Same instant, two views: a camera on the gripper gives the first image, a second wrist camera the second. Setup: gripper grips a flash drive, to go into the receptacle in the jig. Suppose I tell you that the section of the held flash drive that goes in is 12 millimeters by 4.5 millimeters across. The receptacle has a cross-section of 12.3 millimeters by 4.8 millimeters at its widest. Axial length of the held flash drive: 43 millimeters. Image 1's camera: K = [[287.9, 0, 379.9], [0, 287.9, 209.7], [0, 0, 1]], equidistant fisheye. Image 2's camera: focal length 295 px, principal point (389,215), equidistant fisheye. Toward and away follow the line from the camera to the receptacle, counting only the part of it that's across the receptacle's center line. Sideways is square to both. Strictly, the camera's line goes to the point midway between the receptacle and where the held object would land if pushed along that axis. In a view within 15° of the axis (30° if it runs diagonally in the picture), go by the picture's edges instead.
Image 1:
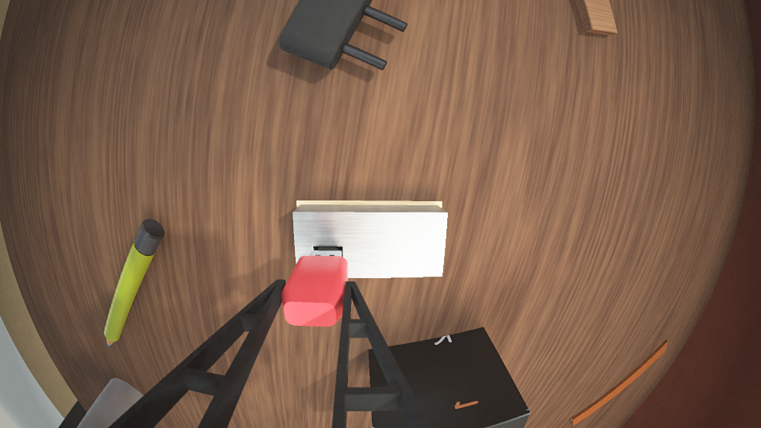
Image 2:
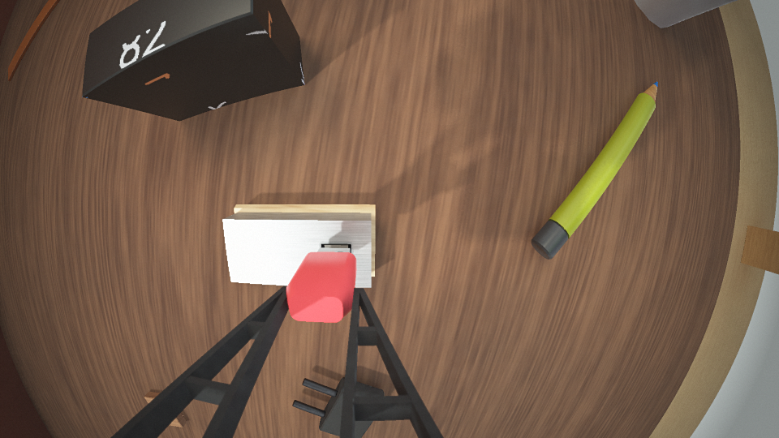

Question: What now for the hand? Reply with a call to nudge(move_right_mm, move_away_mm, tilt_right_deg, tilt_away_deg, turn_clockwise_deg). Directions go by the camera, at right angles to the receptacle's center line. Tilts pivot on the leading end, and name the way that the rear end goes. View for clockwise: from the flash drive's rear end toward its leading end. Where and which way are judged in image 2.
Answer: nudge(0.0, 0.0, 0, 0, 0)
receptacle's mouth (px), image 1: (328,251)
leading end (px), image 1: (326,255)
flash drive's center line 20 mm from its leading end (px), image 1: (320,277)
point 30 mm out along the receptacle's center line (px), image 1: (318,284)
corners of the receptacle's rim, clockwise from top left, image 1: (313,245), (342,246), (343,257), (313,256)
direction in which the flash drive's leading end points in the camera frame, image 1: [-0.07, -0.21, 0.97]
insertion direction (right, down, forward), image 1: [-0.06, -0.21, 0.98]
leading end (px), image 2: (334,253)
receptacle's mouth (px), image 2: (336,249)
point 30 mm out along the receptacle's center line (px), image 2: (325,281)
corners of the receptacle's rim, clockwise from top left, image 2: (320,243), (351,243), (351,255), (321,254)
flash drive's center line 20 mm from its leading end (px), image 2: (327,274)
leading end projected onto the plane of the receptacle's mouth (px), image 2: (336,249)
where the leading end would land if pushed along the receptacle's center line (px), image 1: (328,251)

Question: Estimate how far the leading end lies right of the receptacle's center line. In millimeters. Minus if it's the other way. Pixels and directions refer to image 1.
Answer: 0.0

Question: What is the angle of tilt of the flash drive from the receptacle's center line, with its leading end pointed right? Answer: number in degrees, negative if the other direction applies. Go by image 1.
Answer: 0

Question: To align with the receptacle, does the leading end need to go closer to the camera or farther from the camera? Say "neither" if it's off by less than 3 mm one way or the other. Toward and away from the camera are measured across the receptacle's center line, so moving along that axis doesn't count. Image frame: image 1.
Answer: neither
